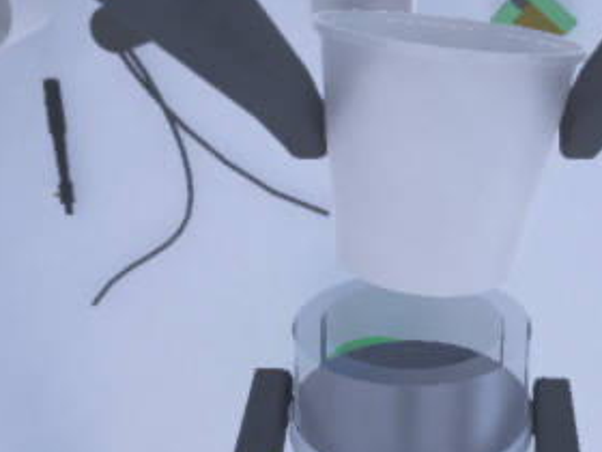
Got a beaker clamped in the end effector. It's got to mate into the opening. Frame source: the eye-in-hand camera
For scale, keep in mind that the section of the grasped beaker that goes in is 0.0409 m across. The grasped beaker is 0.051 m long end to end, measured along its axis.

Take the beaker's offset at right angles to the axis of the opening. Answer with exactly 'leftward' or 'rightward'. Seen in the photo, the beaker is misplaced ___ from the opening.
rightward

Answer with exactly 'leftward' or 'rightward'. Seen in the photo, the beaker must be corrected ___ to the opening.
leftward

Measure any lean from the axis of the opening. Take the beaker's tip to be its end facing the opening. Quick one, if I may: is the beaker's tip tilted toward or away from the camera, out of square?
Away

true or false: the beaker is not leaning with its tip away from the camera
false

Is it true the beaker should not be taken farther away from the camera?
No

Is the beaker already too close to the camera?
Yes

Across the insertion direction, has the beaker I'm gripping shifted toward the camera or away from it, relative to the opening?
It has shifted toward the camera.

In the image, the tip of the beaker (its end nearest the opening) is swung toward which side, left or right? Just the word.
left
